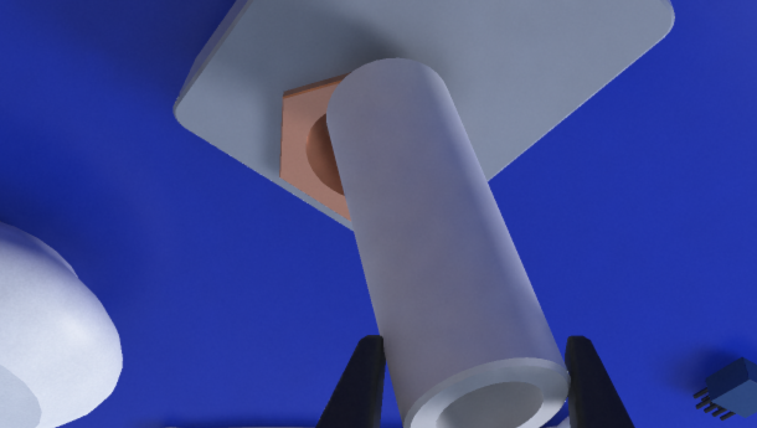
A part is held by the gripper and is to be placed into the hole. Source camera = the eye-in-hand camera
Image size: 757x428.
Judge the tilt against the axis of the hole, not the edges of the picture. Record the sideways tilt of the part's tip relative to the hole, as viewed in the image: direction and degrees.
Left, 17°
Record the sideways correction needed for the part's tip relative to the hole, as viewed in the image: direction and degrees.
Right, 17°
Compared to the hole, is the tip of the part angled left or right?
Left.
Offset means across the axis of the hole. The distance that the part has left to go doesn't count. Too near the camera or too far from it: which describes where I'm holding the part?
Too near the camera.
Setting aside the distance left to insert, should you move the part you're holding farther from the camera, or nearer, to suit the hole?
Farther
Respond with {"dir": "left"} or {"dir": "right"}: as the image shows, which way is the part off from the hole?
{"dir": "right"}
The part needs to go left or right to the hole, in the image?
Left
